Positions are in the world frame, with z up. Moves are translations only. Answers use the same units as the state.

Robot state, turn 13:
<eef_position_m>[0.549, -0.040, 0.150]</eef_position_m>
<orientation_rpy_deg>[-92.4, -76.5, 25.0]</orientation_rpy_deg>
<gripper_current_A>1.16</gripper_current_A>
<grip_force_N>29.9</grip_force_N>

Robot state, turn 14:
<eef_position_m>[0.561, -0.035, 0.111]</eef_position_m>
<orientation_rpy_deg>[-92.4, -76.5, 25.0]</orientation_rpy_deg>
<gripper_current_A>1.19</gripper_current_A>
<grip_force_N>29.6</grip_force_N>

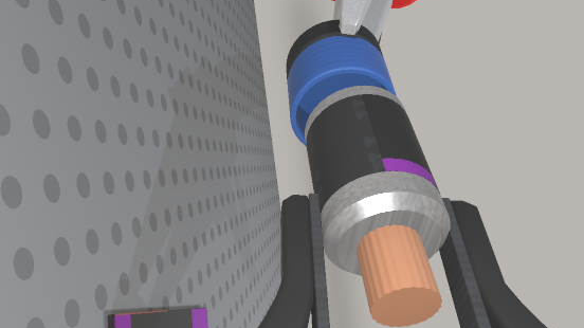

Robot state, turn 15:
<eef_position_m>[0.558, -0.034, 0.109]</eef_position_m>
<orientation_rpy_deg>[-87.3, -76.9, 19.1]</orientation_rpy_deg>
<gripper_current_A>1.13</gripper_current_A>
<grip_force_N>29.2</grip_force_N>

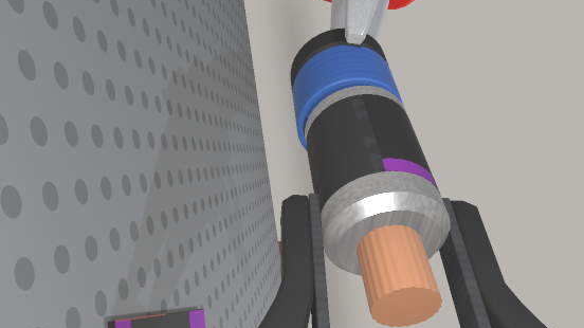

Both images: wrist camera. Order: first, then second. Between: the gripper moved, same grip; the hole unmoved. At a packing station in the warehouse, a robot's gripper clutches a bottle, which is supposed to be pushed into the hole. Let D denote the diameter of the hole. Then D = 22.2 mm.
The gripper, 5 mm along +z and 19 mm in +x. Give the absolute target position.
[0.577, -0.034, 0.114]
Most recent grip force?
29.2 N
